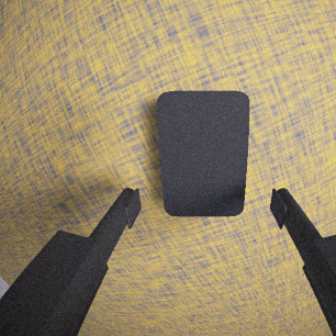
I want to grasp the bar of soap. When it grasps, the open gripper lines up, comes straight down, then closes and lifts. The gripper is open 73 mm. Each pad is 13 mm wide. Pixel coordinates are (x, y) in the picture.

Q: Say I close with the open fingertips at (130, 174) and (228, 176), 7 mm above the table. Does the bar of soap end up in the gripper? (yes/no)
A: no
